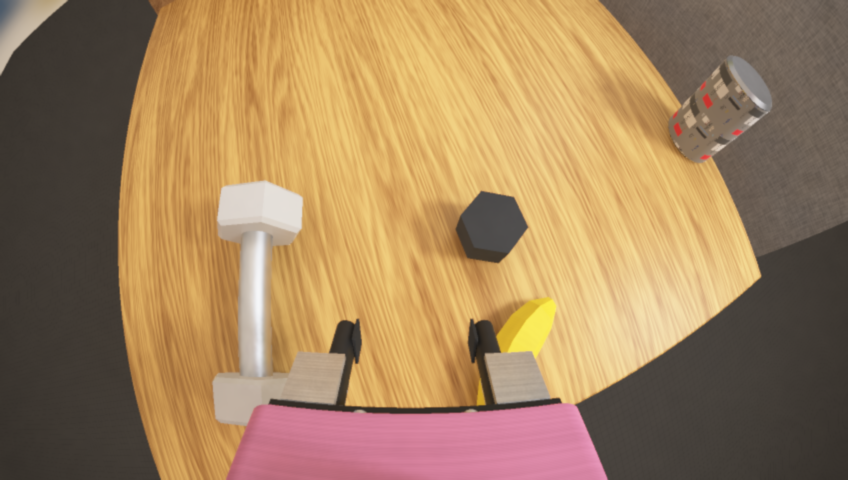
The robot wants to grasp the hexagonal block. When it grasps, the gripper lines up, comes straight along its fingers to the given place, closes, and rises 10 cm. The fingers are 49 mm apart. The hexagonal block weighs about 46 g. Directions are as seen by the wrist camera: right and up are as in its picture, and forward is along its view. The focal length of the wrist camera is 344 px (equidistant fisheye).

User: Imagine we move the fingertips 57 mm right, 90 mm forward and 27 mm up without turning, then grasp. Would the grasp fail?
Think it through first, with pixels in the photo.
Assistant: Open fingertips: [464, 259] and [530, 259]
Their height above the table: 21 mm
Way in: clear.
The fingers overlap it by 6 mm from their tips.
They meet a corner or a slope.
That's too steep for friction to hold.
Answer: Yes.

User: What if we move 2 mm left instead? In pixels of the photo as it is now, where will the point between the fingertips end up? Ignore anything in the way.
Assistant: [410, 331]

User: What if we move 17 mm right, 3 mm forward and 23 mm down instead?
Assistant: [451, 375]

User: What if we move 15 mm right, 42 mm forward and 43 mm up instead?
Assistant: [443, 237]

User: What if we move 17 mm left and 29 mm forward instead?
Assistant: [384, 316]

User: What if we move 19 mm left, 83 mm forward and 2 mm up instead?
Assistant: [390, 296]

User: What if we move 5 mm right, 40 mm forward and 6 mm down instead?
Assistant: [426, 323]

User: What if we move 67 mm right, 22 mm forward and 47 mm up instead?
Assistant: [543, 229]

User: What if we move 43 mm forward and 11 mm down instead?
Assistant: [416, 329]
